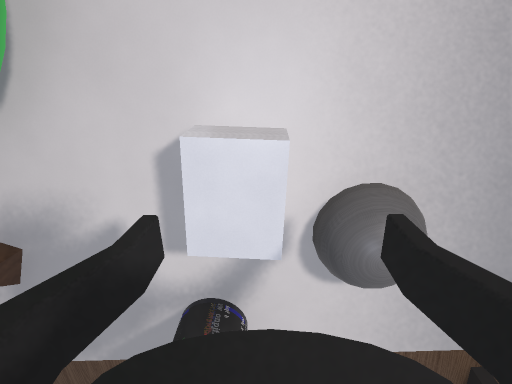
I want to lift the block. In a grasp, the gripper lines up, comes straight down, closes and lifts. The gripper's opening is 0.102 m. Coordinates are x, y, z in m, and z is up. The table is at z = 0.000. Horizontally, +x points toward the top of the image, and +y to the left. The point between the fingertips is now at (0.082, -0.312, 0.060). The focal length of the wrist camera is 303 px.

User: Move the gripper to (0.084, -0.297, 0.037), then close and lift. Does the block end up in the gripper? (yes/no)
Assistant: no

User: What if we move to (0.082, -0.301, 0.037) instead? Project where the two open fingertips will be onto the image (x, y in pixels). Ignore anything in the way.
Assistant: (155, 215) and (346, 214)

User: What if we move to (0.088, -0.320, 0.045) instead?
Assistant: (185, 213) and (391, 212)
